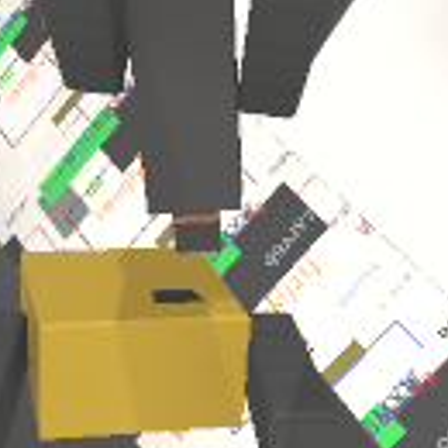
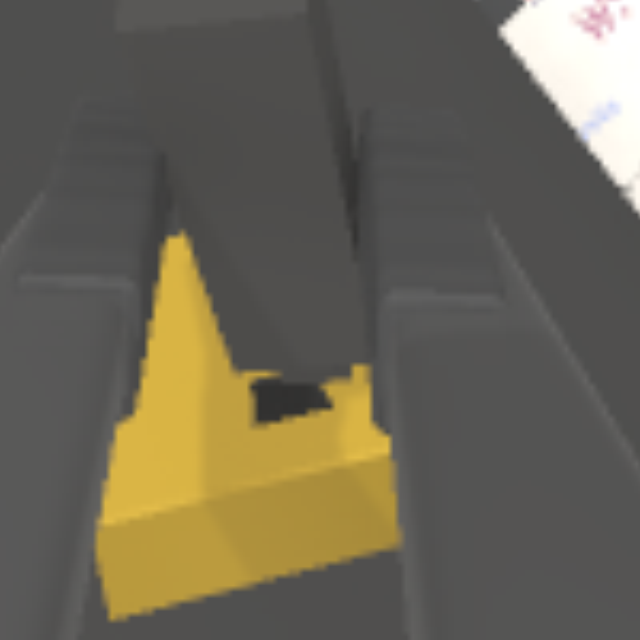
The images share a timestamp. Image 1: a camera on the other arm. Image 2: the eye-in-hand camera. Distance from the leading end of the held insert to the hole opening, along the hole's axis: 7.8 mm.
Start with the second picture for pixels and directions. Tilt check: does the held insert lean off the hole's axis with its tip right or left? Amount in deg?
right, 7°
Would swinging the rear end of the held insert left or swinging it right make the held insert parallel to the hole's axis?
right
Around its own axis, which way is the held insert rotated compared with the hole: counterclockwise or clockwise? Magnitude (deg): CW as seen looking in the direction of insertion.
clockwise, 17°
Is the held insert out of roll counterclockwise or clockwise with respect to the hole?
clockwise
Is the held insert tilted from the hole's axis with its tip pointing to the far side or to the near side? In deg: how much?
near side, 1°
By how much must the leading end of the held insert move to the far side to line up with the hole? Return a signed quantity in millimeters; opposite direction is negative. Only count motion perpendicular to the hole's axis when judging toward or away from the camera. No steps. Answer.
3
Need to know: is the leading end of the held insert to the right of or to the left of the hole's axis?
right
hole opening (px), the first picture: (175, 296)
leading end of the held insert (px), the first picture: (199, 247)
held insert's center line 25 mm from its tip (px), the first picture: (184, 46)
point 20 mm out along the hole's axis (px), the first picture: (182, 147)
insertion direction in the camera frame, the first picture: [-0.03, 0.91, 0.41]
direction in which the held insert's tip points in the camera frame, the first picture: [0.09, 0.92, 0.38]
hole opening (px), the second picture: (287, 395)
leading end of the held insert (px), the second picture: (318, 365)
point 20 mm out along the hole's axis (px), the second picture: (276, 250)
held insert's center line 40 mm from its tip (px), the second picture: (226, 19)
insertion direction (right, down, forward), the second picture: [0.05, 0.67, 0.74]
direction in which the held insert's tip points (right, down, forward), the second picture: [0.18, 0.67, 0.72]
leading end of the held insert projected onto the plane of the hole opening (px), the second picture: (321, 418)
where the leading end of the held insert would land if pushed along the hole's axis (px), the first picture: (196, 304)
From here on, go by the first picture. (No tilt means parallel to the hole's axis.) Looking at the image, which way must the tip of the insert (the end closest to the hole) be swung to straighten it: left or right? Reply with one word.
left
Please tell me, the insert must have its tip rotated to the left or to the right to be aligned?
To the left.
